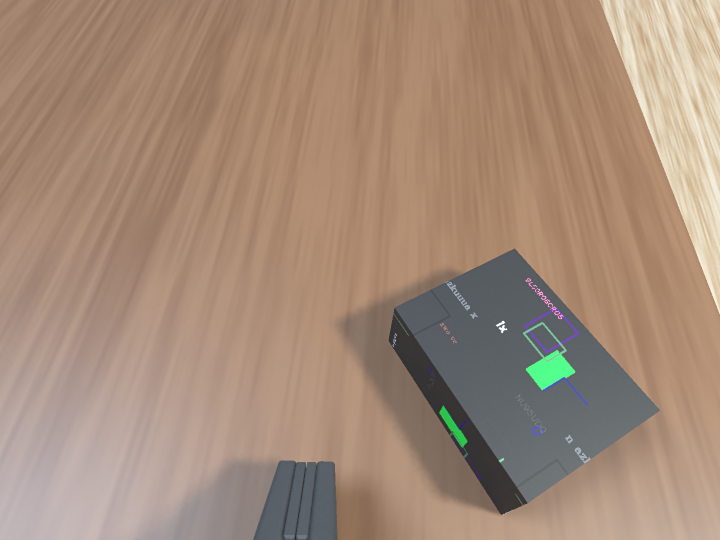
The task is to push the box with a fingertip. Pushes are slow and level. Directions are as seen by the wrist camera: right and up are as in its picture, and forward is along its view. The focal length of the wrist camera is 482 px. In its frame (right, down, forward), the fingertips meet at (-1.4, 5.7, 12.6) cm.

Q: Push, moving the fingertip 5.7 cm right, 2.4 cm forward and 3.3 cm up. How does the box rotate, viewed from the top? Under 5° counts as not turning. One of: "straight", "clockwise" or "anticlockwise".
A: clockwise

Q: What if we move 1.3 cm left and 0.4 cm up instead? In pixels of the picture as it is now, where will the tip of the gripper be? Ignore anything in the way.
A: (257, 472)
